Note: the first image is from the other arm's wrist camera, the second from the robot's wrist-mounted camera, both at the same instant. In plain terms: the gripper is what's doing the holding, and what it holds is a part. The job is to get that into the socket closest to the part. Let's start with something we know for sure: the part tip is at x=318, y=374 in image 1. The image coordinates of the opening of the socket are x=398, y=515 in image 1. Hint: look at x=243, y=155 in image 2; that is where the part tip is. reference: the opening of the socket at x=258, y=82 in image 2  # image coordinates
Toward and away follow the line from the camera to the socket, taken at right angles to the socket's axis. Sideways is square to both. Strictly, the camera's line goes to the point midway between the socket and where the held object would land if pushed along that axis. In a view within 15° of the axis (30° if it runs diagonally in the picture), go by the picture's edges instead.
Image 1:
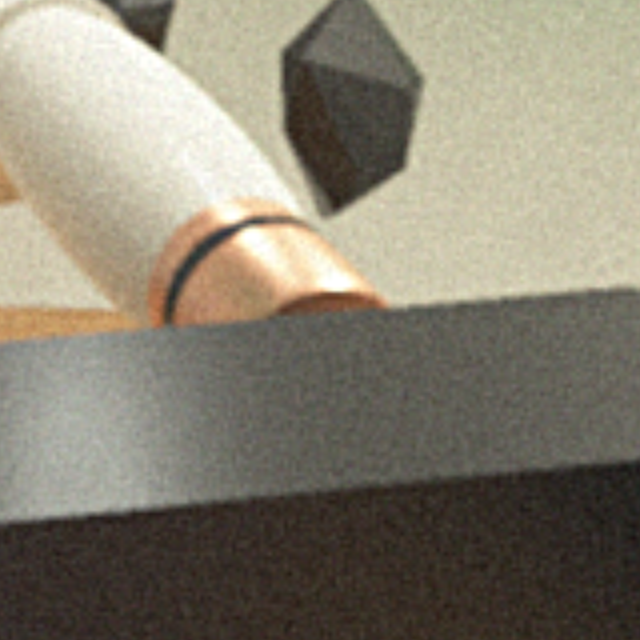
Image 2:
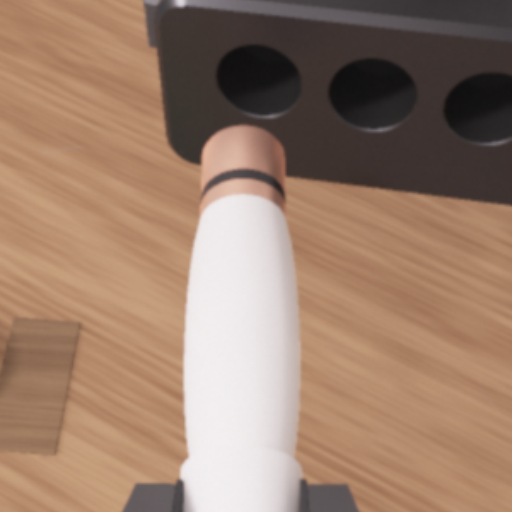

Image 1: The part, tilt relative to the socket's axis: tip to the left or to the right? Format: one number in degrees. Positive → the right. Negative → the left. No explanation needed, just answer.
9

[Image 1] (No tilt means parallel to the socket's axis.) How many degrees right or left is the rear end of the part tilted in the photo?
9° left.
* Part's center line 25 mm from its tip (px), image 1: x=171, y=215
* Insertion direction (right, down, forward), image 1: [0.15, 0.52, -0.84]
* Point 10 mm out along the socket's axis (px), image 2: x=247, y=127
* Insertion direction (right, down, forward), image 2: [0.19, -0.87, 0.46]
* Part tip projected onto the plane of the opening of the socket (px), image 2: x=262, y=82
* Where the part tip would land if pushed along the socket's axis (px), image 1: x=388, y=514
